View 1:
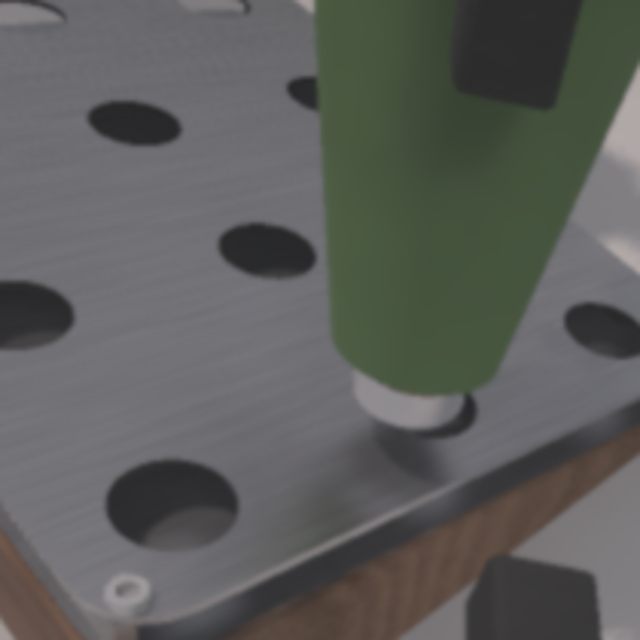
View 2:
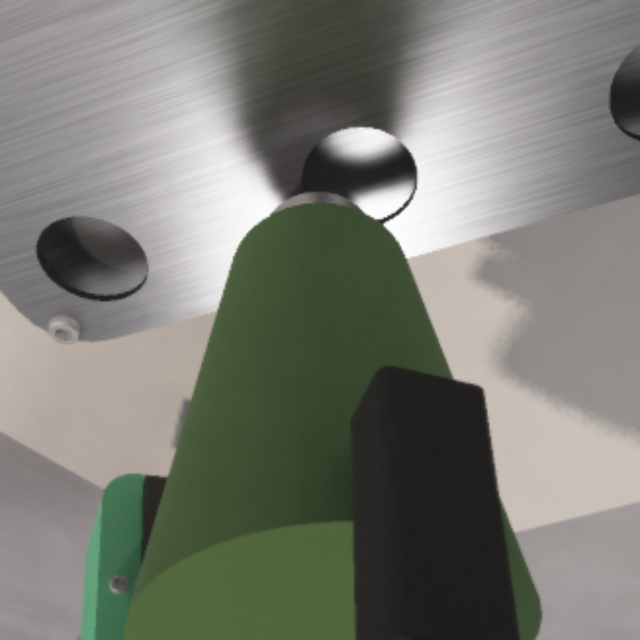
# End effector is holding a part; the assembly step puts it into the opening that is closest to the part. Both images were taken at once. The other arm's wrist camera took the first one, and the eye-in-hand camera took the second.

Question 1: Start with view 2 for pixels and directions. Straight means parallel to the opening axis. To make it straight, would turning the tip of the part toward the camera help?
Yes
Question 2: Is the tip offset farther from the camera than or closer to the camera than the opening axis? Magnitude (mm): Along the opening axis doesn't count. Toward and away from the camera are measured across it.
5.6 mm farther
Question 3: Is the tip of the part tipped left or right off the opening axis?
Left
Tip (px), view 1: (407,394)
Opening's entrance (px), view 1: (426,402)
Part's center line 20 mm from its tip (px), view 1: (428,283)
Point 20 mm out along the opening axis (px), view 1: (446,305)
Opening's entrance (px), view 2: (360,180)
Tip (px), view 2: (318,239)
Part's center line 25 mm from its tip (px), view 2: (323,348)
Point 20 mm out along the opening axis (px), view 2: (363,265)
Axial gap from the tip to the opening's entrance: 7.4 mm
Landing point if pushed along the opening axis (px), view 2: (318,210)
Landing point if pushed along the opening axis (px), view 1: (400,428)
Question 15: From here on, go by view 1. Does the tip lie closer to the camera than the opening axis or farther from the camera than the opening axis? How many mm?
8.0 mm closer
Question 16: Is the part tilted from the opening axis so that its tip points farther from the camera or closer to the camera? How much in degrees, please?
3.6° closer
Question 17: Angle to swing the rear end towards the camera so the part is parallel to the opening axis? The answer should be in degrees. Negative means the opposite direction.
3.6
